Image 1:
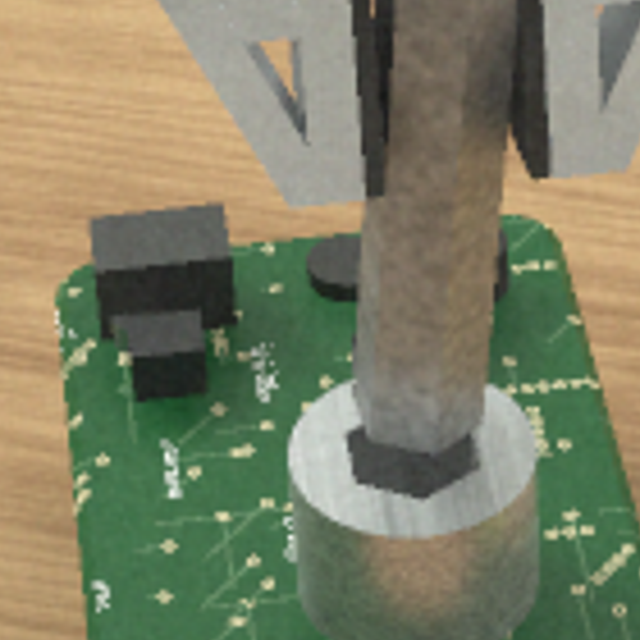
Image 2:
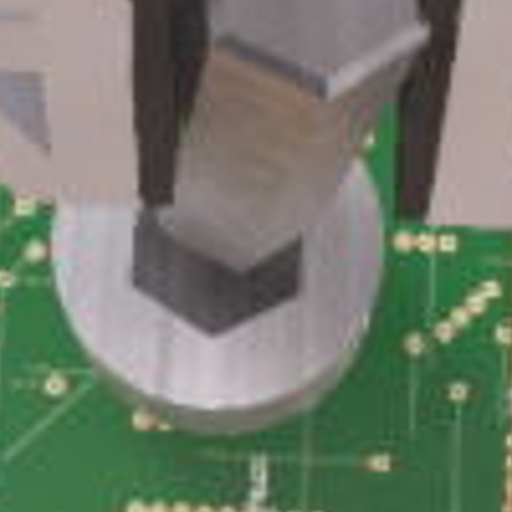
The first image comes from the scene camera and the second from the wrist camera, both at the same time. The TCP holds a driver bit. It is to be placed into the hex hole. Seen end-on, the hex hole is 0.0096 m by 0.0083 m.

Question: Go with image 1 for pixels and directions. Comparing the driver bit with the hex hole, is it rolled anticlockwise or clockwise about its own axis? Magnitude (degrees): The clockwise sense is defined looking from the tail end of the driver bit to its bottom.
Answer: 7° anticlockwise

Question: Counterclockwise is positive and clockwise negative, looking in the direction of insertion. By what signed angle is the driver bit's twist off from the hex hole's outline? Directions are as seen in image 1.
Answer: +7°

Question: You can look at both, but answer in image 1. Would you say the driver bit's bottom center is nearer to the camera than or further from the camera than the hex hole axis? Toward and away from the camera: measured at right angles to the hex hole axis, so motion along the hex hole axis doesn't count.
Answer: further

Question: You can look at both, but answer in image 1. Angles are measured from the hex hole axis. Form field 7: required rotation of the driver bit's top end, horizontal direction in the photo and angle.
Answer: Left, 5°

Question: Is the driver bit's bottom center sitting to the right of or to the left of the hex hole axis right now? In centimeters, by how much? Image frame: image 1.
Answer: 0.04 cm right
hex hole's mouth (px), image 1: [412, 450]
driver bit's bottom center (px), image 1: [416, 416]
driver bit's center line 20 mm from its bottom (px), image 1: [433, 178]
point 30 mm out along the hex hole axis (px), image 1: [397, 83]
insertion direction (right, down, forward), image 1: [0.05, 0.79, 0.61]
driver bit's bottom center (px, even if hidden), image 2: [235, 185]
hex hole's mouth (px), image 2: [218, 241]
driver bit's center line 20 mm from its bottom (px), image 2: [270, 95]
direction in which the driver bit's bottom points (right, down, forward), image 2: [-0.08, 0.26, 0.96]
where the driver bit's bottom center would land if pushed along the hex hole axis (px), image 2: [235, 187]
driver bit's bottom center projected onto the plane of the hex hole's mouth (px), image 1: [417, 421]
